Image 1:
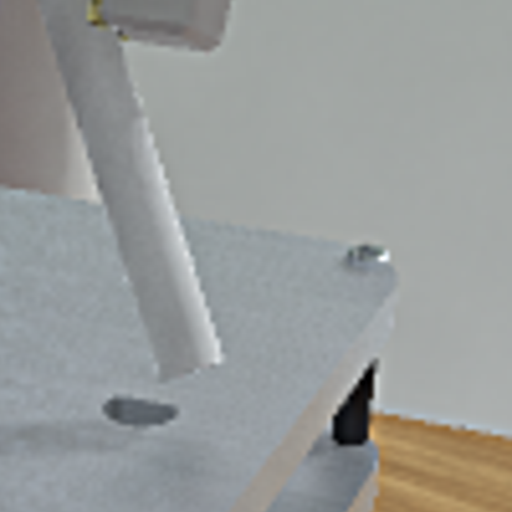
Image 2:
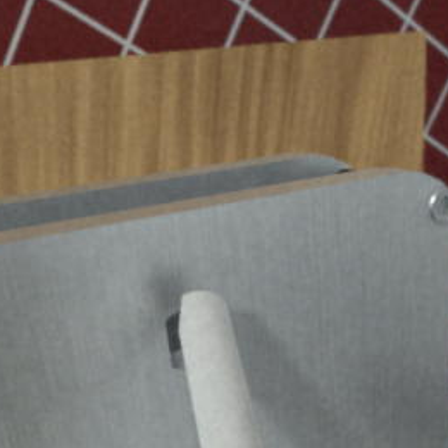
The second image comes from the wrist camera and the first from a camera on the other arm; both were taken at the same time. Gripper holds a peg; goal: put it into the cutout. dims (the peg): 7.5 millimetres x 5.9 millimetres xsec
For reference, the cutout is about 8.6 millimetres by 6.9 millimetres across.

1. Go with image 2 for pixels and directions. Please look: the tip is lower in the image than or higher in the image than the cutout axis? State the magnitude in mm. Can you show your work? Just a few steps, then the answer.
Tip at [197, 311], cutout at [186, 340]
Gap along the axis ≈ 6.1 mm
Pushed straight in, it lands at [179, 299]
Its miss has a component of 41.9 px toward the top of the picture
Scale that way ≈ 7.11 px/mm
Offset = 41.9 / 7.11 = 5.9 mm
So: Higher, 5.9 mm
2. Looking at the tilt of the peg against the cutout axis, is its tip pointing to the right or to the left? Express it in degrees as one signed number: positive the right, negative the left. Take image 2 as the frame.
11
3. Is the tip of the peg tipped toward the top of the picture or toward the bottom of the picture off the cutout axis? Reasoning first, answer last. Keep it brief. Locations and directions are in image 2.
Tip at [197, 311]
10 mm back along its center line: [210, 372]
If it were straight, that would be at [230, 335]
The difference has a component of 38.3 px toward the bottom of the picture
At about 8.09 px/mm, that's 38.3 / 8.09 = 4.7 mm
Its back end leans asin(4.7 / 10) = 28° that way, so its tip points toward the top of the picture
So: Up
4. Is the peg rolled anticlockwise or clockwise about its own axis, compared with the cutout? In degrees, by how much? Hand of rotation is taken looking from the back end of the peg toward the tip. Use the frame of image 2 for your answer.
Clockwise, 5°
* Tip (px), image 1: [191, 371]
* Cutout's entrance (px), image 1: [139, 410]
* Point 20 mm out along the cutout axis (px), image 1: [147, 251]
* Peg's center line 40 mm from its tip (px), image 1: [84, 39]
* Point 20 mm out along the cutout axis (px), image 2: [250, 393]
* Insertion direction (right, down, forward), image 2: [-0.45, -0.37, 0.81]
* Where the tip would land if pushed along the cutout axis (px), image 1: [188, 419]
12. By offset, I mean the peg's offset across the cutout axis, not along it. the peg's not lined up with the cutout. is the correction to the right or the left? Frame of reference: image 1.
to the left
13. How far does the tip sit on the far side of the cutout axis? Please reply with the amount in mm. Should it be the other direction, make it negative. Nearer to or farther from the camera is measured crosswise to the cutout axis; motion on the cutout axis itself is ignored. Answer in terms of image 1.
-1.7
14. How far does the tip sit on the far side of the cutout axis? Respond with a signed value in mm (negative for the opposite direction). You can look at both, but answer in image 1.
-1.7
